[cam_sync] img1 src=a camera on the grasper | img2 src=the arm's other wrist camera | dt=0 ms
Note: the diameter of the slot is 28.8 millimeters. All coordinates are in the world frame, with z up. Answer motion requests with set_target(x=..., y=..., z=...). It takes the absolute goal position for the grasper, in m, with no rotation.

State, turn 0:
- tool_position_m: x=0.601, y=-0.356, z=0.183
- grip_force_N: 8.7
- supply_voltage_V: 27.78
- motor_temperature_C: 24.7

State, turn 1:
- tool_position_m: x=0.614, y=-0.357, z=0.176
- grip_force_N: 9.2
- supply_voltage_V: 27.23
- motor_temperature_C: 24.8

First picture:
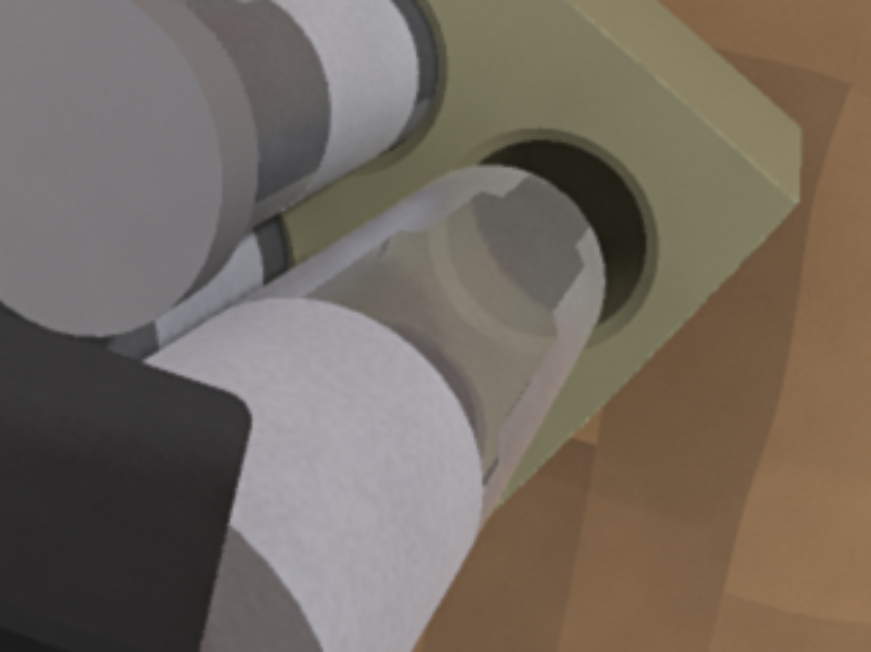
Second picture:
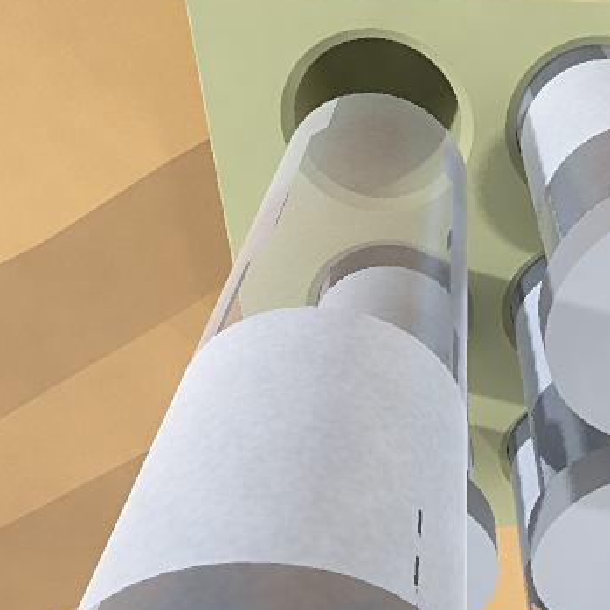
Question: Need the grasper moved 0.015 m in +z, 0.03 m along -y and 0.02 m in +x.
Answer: set_target(x=0.634, y=-0.387, z=0.191)
